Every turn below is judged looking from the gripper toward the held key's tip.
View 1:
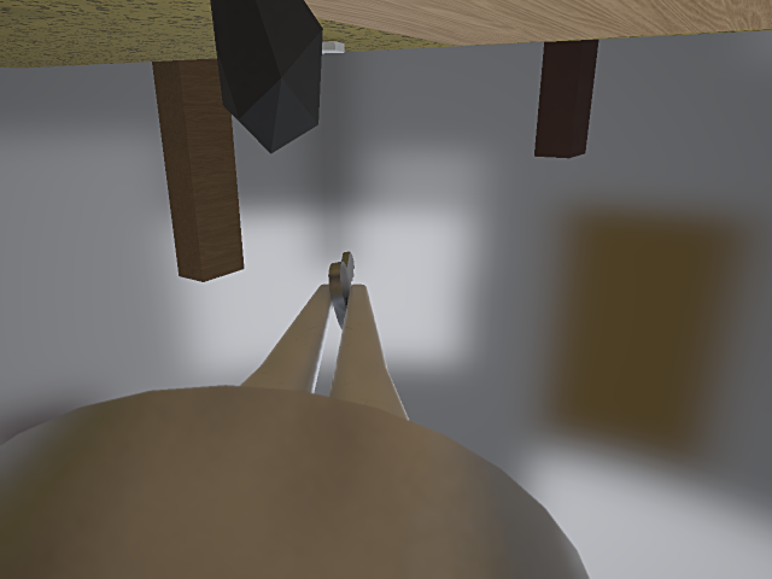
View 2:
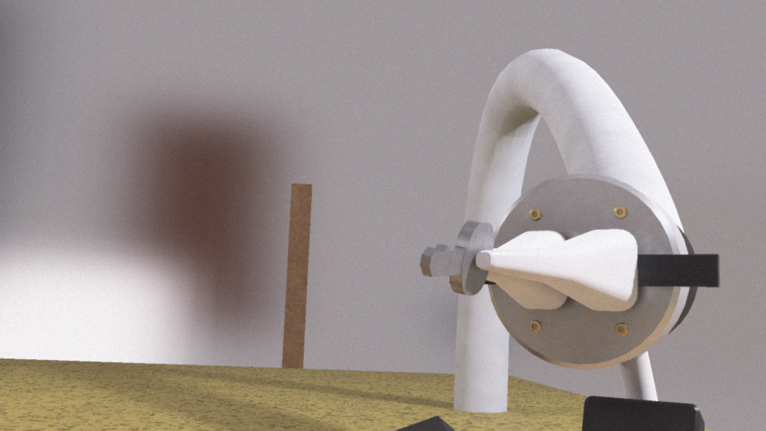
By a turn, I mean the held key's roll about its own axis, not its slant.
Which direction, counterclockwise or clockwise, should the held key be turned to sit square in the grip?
Clockwise
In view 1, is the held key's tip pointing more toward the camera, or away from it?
Away
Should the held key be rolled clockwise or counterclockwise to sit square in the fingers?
Clockwise
